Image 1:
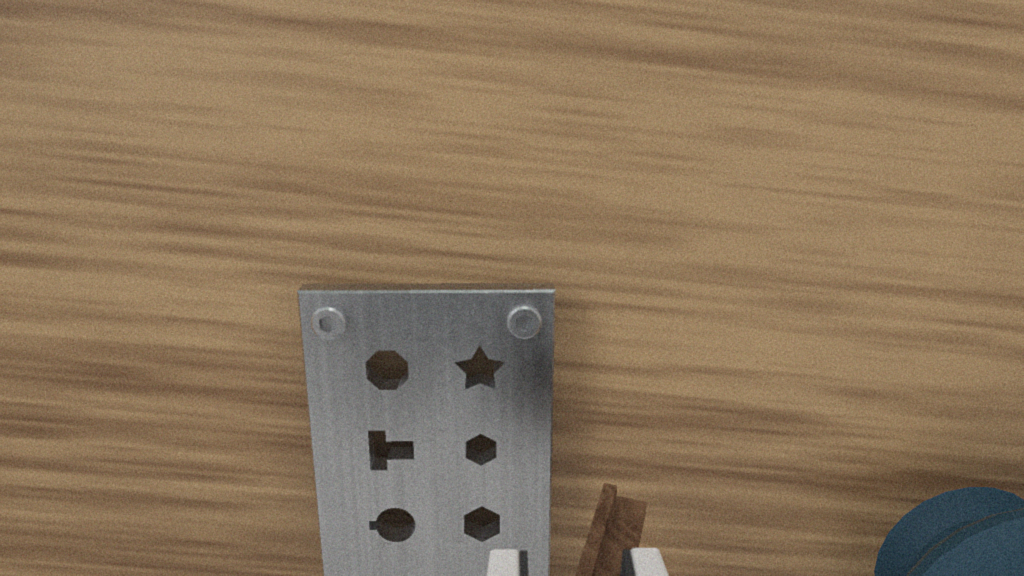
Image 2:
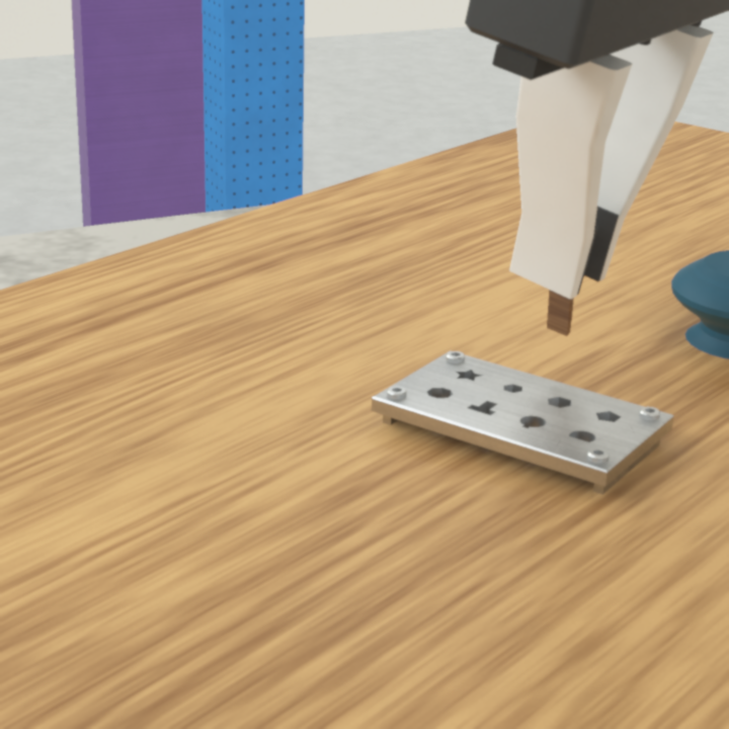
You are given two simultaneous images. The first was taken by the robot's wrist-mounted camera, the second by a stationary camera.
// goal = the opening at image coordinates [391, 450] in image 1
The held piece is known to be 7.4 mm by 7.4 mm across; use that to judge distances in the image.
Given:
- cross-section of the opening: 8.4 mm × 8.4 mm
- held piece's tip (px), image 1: (625, 502)
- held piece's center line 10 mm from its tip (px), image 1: (614, 543)
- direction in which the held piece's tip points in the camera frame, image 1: [0.31, -0.41, 0.86]
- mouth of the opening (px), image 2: (485, 407)
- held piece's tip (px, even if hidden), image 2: (562, 326)
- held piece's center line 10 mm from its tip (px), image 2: (564, 303)
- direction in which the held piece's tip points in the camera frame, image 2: [0.04, 0.71, 0.71]
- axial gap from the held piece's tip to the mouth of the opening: 13 mm
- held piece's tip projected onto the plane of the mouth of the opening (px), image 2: (558, 364)
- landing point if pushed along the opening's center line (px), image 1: (613, 461)
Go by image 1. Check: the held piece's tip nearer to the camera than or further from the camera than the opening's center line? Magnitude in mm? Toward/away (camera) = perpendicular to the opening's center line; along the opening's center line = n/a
3 mm further
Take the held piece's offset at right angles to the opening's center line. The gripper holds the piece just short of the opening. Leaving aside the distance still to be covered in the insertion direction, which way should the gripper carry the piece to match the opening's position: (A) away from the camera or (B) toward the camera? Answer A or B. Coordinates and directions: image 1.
B
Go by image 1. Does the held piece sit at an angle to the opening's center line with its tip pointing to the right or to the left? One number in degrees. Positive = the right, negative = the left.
19
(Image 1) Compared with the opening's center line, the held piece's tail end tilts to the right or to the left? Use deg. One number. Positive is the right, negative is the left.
-19
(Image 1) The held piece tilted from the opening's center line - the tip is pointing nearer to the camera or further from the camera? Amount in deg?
9° nearer
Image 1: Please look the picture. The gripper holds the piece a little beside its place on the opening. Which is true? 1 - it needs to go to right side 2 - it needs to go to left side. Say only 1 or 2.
2
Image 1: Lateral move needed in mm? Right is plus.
-42 mm
